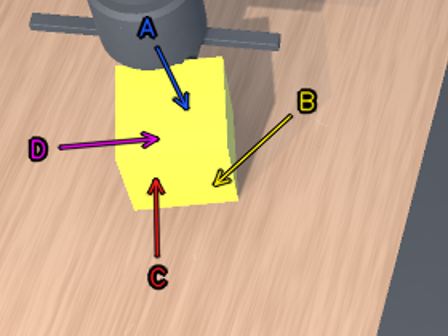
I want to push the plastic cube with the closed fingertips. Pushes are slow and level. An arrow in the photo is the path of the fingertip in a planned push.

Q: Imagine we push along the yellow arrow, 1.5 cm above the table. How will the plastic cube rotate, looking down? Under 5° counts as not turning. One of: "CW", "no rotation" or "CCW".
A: CW
